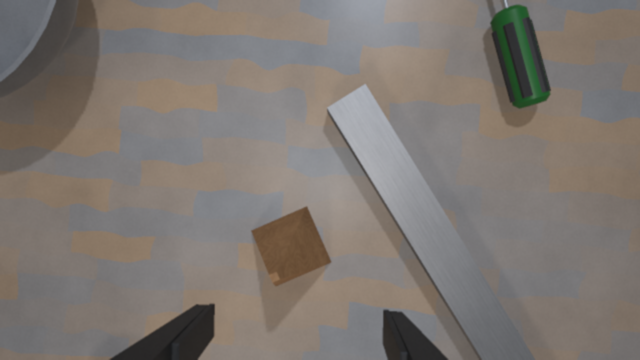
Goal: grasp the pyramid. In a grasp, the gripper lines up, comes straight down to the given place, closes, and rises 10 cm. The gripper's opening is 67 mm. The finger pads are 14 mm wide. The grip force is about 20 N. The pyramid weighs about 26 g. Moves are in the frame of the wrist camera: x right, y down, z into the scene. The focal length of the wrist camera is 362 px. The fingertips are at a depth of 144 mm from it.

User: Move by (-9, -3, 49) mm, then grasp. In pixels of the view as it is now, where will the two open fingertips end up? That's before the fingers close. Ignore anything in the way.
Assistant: (224, 278) and (349, 282)

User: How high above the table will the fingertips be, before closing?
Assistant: 45 mm

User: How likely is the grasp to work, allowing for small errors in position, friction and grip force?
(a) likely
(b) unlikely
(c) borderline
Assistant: c
